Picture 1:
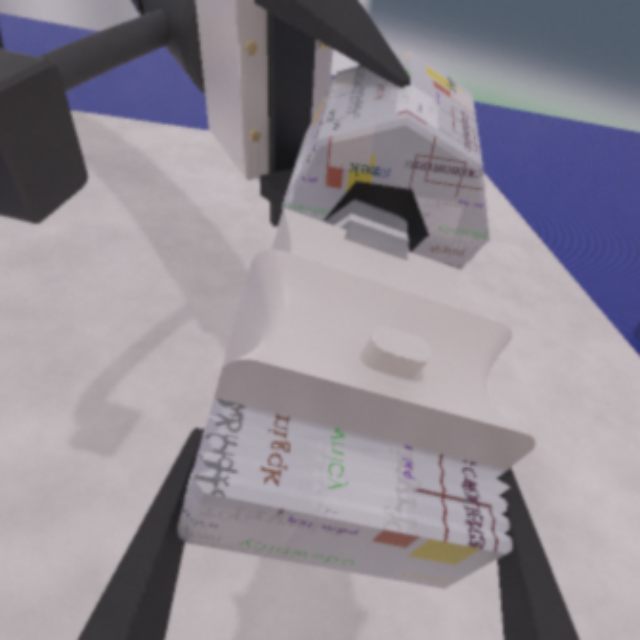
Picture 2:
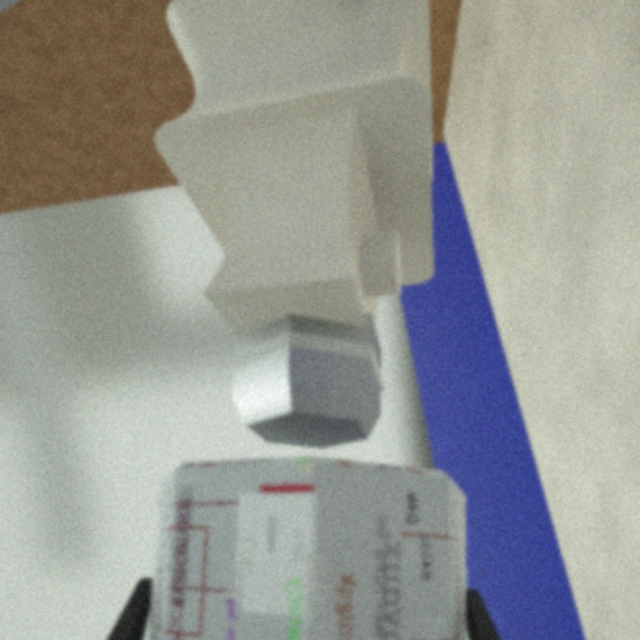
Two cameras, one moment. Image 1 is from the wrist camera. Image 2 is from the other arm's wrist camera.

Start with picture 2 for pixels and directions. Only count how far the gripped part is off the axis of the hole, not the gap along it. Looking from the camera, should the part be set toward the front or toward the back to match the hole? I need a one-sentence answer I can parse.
It should be set toward the back.
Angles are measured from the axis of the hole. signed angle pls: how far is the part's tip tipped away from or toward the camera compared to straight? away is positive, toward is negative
-3°
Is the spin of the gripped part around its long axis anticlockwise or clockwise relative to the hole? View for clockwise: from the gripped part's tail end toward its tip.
Clockwise
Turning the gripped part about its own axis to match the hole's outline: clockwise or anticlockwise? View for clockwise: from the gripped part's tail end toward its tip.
Anticlockwise
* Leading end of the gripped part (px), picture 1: (361, 238)
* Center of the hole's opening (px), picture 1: (376, 227)
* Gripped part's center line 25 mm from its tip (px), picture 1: (358, 295)
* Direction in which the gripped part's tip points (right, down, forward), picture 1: [0.05, -0.76, 0.64]
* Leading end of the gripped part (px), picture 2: (308, 432)
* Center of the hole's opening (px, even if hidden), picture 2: (315, 483)
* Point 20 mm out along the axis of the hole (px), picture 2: (319, 391)
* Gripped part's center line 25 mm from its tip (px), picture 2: (312, 319)
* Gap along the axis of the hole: 9.8 mm
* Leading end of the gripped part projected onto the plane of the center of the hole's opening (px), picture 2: (307, 479)
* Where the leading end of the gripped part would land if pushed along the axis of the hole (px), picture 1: (364, 219)
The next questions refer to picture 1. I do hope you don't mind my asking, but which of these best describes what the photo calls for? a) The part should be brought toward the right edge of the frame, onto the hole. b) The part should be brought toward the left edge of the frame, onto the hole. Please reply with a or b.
a
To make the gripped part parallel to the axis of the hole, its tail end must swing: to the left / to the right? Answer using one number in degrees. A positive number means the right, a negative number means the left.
-3
